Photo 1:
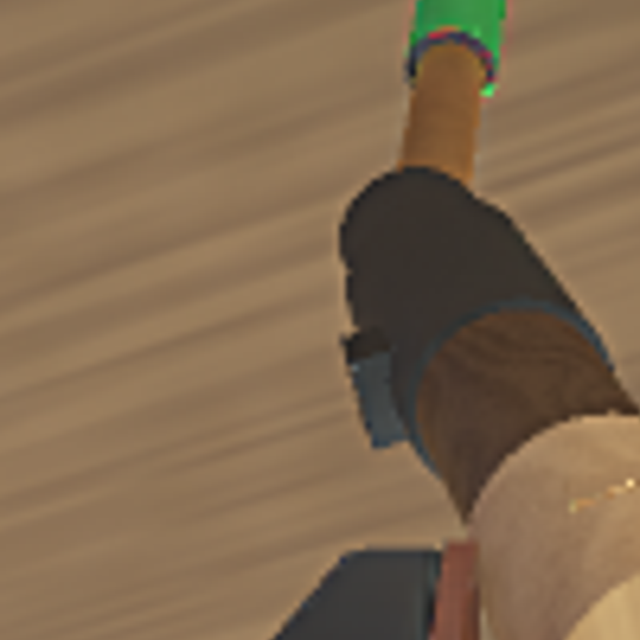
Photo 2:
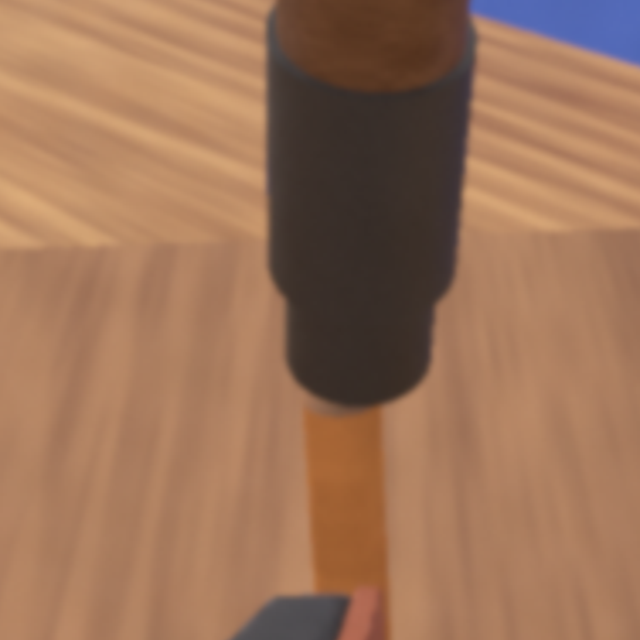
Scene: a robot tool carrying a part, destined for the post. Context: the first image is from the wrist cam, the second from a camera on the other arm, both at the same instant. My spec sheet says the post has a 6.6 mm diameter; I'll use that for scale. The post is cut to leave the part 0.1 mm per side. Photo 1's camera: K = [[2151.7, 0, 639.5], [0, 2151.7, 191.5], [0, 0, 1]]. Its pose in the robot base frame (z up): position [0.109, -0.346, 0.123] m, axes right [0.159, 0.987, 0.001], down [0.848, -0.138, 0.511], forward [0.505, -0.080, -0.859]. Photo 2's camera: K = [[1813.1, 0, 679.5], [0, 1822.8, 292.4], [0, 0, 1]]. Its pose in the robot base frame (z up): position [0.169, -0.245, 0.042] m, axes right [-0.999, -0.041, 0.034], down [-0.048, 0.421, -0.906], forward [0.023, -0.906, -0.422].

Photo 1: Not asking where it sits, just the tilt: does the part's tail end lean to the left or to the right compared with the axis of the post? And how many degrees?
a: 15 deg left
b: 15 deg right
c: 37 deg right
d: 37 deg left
b
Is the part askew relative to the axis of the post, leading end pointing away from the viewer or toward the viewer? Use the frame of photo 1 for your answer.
Away
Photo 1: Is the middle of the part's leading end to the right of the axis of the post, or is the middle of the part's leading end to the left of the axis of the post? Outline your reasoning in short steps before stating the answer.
Leading end at (411,235), post at (426,225)
Gap along the axis ≈ 3.8 mm
Pushed straight on, it lands at (415,211)
Its miss has a component of 13.1 px to the left
Scale that way ≈ 11.94 px/mm
Offset = 13.1 / 11.94 = 1.1 mm
=> Left
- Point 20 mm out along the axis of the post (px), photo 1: (404,362)
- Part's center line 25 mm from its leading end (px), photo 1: (482,352)
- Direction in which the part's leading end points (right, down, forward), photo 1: [-0.30, -0.32, 0.90]
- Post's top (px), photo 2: (341,397)
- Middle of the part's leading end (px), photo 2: (358,355)
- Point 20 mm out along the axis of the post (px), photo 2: (330,174)
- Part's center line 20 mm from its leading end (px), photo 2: (366,174)
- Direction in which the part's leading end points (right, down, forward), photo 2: [-0.15, 0.70, 0.69]
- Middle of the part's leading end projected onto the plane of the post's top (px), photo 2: (360,395)
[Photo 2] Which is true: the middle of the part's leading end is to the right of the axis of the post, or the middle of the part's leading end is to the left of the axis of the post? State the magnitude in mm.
1.6 mm right
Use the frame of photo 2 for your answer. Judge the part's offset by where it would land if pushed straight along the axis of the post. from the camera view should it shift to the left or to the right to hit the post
to the left
